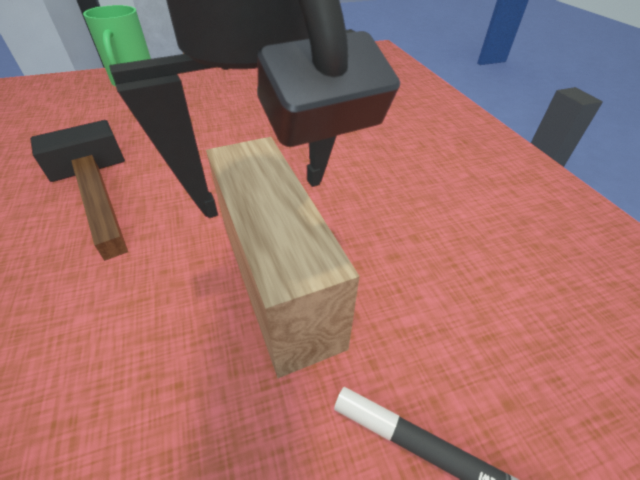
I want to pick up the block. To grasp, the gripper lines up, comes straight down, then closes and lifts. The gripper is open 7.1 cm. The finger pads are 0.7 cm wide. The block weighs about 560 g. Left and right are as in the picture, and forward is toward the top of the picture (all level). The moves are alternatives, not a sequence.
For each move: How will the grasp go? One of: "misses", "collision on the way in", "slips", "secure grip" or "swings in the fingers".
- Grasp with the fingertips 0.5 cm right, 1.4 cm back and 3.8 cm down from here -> secure grip
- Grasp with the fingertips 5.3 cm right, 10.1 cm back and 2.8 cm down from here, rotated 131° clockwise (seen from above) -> collision on the way in
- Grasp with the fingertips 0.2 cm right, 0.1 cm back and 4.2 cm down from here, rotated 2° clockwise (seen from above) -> secure grip
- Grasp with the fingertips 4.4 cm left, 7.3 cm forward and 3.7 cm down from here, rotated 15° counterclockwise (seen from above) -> slips
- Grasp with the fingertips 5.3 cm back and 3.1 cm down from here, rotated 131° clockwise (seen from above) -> collision on the way in
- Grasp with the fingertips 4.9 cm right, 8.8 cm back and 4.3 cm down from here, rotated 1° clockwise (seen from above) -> misses
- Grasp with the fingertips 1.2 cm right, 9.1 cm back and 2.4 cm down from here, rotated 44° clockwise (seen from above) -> slips
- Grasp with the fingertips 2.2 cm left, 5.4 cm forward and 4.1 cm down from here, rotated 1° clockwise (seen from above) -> swings in the fingers
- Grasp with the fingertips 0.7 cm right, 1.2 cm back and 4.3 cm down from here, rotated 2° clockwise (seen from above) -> secure grip
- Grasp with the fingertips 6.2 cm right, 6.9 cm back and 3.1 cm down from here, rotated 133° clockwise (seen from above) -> slips
